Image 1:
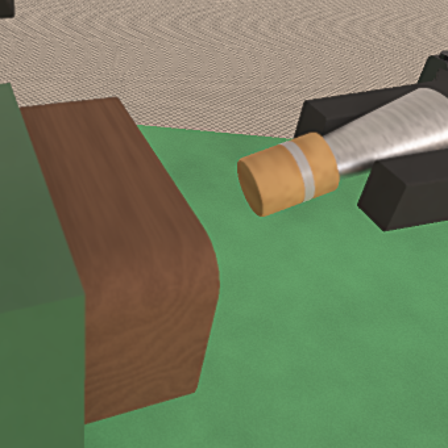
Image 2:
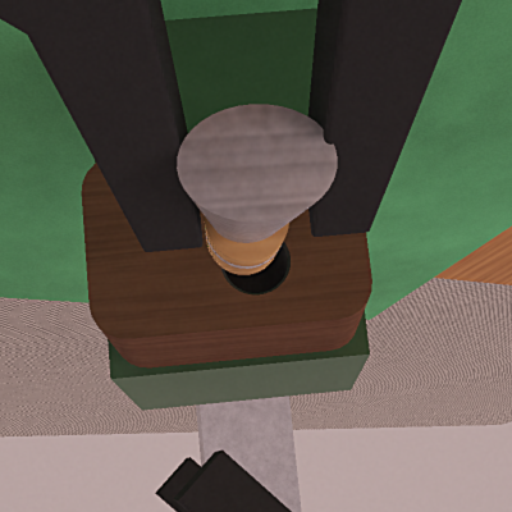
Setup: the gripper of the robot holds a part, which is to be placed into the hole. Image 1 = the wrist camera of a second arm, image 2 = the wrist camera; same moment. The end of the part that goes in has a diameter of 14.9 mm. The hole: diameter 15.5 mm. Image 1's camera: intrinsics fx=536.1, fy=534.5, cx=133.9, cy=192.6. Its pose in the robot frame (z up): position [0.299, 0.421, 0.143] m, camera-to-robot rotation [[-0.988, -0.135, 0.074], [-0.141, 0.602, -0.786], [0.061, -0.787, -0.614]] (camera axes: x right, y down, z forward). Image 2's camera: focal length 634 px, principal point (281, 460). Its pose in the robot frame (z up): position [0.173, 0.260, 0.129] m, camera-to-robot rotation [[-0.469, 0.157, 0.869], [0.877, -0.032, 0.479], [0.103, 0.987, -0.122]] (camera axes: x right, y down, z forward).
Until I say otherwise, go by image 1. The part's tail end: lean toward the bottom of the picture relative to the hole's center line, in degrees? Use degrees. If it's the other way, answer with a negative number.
-10
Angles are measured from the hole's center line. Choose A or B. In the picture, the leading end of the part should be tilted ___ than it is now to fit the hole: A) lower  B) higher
B
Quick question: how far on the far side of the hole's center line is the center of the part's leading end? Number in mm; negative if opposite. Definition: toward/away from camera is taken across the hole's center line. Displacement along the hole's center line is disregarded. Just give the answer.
-1.9
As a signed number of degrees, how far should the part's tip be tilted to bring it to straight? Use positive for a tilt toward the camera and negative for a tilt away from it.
+14°
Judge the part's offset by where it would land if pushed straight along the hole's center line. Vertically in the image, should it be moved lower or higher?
Lower
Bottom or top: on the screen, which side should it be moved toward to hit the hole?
bottom
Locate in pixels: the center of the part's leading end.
(249, 188)
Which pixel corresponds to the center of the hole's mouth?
(159, 229)
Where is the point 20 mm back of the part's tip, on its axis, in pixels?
(326, 160)
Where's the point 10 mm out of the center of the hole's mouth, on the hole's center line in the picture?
(199, 222)
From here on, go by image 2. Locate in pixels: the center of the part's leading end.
(242, 237)
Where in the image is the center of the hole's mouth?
(255, 261)
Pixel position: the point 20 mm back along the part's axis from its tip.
(247, 215)
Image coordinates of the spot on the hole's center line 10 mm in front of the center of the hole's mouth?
(254, 241)
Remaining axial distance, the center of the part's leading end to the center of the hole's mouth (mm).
23.3 mm
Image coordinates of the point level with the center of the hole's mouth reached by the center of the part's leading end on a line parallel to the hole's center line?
(247, 283)
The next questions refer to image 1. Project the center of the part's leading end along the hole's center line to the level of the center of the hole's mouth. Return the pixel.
(158, 204)
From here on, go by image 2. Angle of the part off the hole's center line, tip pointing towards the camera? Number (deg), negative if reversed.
-17
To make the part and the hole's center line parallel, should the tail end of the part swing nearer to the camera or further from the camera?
Further
